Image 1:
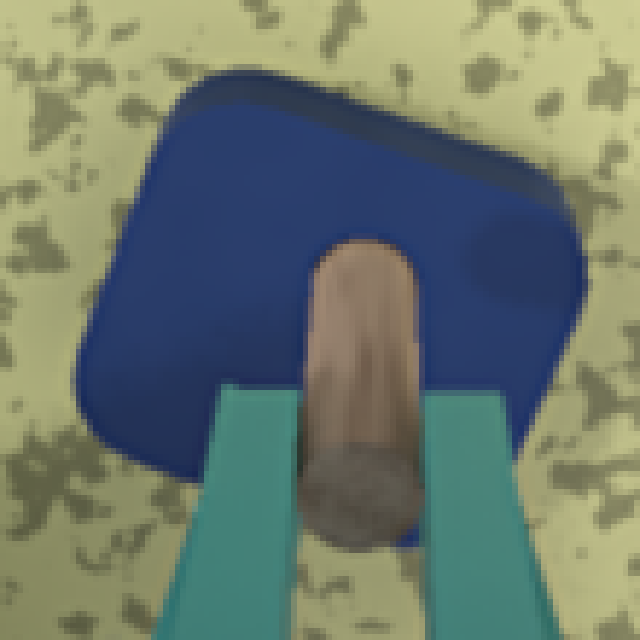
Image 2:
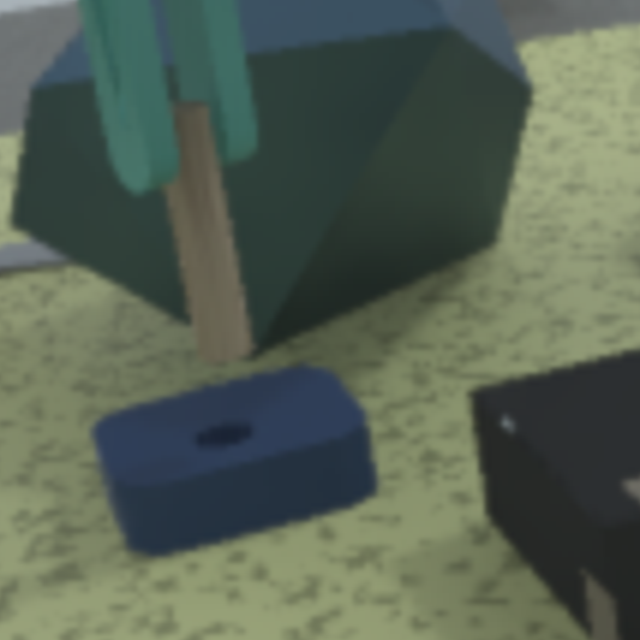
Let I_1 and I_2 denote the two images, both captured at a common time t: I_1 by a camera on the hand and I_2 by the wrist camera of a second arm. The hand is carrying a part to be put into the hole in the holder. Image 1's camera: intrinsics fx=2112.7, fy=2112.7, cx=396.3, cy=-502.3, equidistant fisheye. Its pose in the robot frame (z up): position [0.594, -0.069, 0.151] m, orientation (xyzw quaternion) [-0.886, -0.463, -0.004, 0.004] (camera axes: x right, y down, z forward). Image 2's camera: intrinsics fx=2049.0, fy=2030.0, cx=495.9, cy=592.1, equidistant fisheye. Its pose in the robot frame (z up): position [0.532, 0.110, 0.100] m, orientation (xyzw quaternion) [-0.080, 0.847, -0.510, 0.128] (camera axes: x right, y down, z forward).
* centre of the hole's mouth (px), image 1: (364, 287)
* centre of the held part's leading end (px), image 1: (364, 287)
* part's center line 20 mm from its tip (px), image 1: (361, 413)
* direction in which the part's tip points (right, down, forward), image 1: [-0.01, 0.00, 1.00]
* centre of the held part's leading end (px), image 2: (225, 353)
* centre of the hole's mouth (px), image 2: (224, 435)
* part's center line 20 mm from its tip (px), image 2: (195, 194)
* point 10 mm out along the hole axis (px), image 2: (209, 360)
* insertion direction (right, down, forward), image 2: [0.14, 0.88, 0.45]
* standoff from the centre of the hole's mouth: 11.9 mm
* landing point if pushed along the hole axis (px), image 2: (244, 443)
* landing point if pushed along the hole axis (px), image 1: (365, 226)

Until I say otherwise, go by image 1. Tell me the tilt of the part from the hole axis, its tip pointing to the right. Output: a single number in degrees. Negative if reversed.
0

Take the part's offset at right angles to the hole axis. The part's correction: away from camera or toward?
Away from the camera.

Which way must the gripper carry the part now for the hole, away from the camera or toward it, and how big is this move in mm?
Away from the camera, 4.7 mm.

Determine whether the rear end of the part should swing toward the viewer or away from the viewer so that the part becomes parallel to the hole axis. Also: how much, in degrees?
0 degrees
